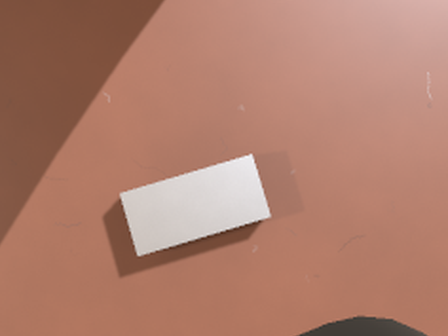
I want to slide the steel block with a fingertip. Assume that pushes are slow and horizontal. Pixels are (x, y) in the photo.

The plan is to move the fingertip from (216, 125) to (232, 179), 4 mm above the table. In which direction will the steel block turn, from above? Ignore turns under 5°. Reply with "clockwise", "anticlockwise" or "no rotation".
clockwise

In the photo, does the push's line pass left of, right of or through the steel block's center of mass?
Right of it

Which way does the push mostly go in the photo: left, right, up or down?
down
